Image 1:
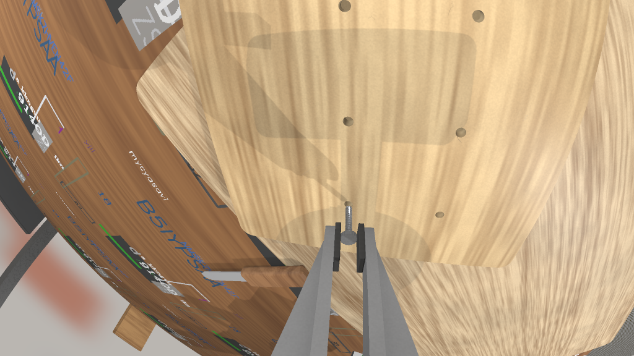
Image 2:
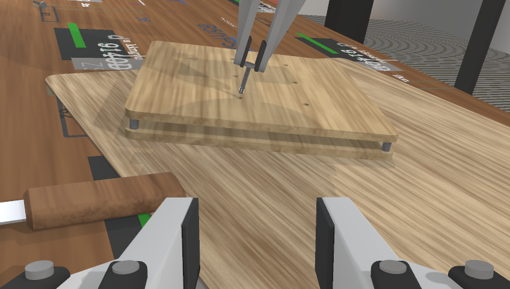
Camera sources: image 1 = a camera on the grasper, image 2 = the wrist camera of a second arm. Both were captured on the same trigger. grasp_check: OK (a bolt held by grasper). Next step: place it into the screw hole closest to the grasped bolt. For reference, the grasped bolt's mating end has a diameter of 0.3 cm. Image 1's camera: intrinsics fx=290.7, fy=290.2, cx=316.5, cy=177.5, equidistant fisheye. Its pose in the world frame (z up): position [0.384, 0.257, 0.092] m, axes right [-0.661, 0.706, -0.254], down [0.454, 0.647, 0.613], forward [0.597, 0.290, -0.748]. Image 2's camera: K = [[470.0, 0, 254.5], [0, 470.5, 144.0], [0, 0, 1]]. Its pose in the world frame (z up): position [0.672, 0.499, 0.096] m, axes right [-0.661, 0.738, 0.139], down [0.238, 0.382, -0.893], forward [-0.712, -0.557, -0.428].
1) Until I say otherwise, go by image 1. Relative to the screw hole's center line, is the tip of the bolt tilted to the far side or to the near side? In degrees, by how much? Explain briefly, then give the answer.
Tip at (348, 208)
10 mm back along its center line: (348, 223)
If it were straight, that would be at (344, 223)
The difference has a component of 1.2 px to the near side
At about 1.52 px/mm, that's 1.2 / 1.52 = 0.8 mm
Its rear end leans asin(0.8 / 10) = 5° that way, so its tip points to the far side
Final answer: far side, 5 degrees

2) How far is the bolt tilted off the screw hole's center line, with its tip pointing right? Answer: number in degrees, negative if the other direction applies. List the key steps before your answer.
Tip at (348, 208)
10 mm back along its center line: (348, 223)
If it were straight, that would be at (344, 223)
The difference has a component of 3.8 px right
At about 2.28 px/mm, that's 3.8 / 2.28 = 1.7 mm
Its rear end leans asin(1.7 / 10) = 10° that way, so its tip points left
Final answer: -10
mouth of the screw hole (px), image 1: (348, 204)
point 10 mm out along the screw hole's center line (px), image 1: (344, 219)
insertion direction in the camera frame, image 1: [0.25, -0.61, 0.75]
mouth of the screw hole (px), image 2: (239, 97)
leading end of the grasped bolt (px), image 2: (240, 93)
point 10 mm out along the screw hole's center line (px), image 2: (241, 82)
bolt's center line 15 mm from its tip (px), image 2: (247, 70)
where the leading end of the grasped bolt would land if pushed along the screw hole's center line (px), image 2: (240, 97)
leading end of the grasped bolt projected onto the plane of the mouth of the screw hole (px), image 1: (349, 203)

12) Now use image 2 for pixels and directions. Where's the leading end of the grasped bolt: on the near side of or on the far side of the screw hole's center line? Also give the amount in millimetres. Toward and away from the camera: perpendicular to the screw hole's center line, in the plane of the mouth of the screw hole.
far side, 0.7 mm
